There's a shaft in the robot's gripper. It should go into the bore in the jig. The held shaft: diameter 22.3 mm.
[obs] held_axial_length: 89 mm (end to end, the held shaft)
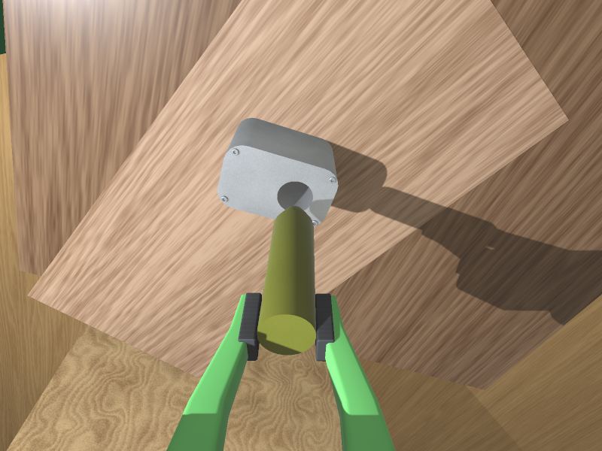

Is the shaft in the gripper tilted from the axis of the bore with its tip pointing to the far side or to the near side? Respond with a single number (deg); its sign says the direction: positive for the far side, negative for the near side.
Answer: 3
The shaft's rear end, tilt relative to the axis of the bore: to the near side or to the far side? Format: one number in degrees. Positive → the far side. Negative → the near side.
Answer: -3
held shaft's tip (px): [294, 214]
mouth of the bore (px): [295, 197]
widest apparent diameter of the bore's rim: 36 px
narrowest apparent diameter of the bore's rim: 31 px
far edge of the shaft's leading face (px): [294, 223]
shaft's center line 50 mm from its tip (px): [290, 268]
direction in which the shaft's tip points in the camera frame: [0.02, -0.52, 0.85]
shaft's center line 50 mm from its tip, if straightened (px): [291, 272]
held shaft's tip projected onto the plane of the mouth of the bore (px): [295, 198]
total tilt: 3 degrees
